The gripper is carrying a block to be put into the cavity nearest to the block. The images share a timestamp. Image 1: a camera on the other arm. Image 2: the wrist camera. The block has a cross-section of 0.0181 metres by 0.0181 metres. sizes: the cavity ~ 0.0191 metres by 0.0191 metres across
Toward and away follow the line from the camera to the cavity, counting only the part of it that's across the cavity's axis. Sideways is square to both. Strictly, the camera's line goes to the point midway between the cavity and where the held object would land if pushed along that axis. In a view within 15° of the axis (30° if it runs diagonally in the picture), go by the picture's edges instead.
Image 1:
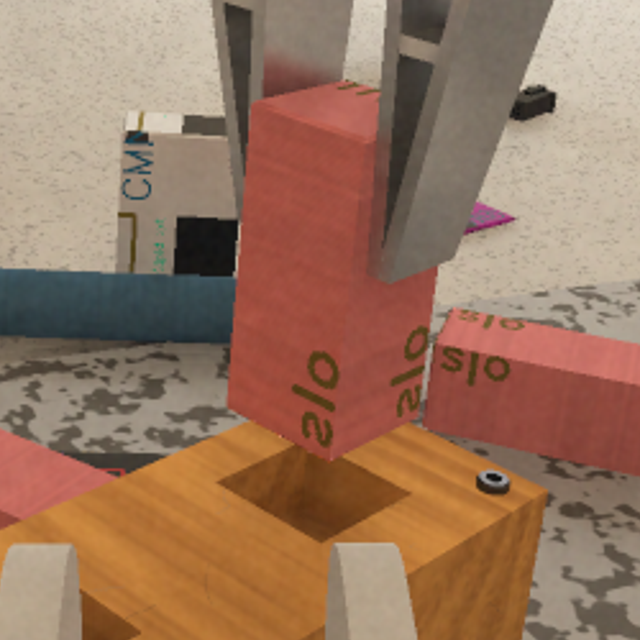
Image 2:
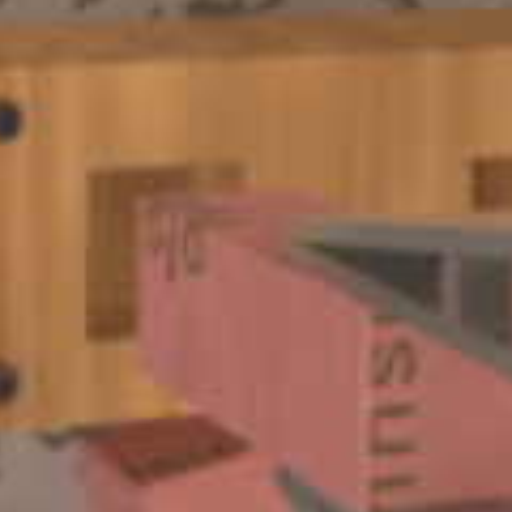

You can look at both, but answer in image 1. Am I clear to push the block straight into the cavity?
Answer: Yes. It's lined up and straight, so guide it straight in.

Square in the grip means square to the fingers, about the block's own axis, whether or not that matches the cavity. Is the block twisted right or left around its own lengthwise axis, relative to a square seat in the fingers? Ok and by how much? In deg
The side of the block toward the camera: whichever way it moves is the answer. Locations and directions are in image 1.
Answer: 0°
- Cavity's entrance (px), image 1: [313, 487]
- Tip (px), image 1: [321, 415]
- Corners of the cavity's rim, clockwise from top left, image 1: [215, 482], [307, 438], [412, 493], [320, 543]
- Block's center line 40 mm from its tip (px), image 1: [352, 130]
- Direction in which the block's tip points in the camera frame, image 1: [-0.07, 0.93, 0.37]
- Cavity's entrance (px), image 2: [164, 251]
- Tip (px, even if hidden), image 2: [213, 276]
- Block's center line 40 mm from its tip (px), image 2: [435, 393]
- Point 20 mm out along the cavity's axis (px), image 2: [255, 298]
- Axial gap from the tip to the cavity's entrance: 11.1 mm
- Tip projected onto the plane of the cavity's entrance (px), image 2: [164, 251]
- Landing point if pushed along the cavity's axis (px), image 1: [313, 487]
